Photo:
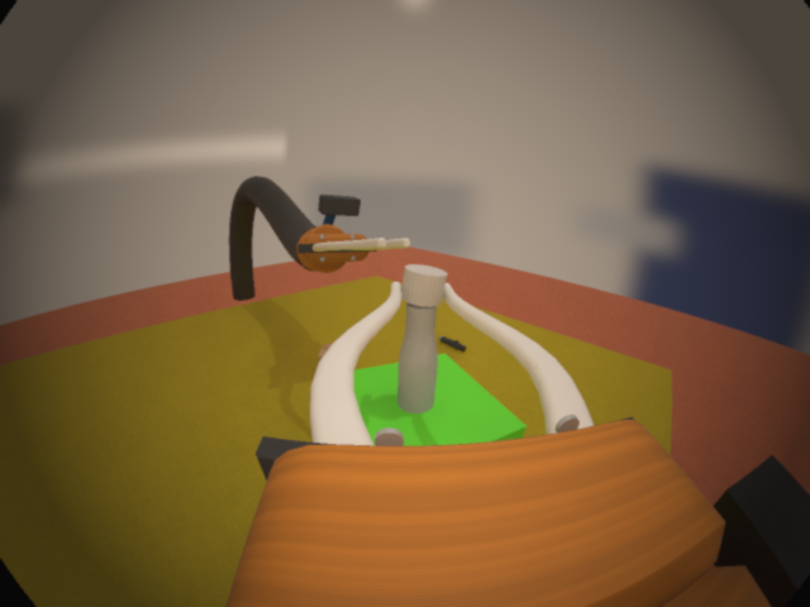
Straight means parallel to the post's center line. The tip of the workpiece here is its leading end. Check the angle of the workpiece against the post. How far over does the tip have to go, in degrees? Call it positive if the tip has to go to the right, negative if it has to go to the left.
+6°
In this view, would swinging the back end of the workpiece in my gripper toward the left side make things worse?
No
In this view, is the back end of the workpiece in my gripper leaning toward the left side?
No
